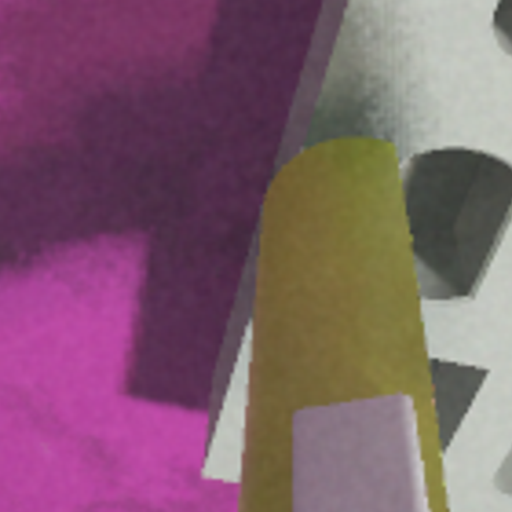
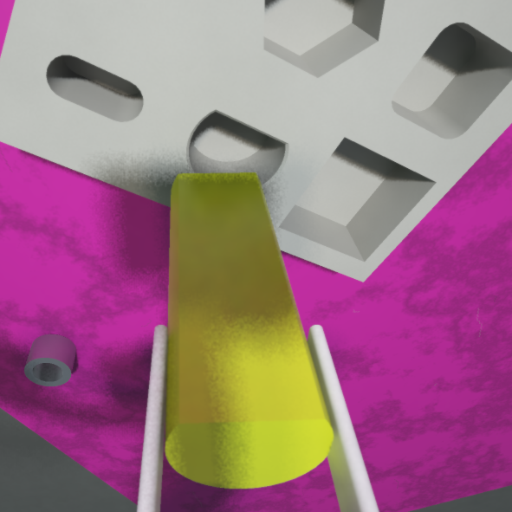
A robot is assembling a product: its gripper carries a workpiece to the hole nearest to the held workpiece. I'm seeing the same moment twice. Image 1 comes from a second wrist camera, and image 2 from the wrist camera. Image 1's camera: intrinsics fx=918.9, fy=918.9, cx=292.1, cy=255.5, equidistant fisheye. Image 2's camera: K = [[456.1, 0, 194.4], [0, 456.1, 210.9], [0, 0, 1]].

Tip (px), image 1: (354, 218)
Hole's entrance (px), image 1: (447, 231)
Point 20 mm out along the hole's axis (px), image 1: (461, 294)
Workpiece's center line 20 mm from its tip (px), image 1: (358, 281)
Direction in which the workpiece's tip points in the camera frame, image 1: [0.02, -0.57, 0.82]
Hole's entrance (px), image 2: (237, 152)
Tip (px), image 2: (216, 195)
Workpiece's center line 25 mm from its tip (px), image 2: (221, 235)
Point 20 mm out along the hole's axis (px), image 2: (244, 180)
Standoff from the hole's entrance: 1.4 mm
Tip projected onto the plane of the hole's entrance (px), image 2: (216, 193)
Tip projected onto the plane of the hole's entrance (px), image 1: (354, 214)

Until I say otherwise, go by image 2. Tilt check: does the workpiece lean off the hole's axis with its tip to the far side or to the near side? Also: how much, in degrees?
0 deg

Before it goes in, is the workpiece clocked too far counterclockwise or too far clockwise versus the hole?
counterclockwise

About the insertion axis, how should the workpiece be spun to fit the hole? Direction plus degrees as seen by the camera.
CW 26°

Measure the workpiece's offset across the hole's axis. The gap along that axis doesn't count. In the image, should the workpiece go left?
No

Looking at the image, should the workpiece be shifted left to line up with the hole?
No

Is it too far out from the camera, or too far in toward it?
Too far out from the camera, 15.5 mm.

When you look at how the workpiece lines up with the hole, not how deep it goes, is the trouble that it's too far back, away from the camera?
Yes

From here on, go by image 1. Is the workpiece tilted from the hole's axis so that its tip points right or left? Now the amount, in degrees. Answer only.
0 deg
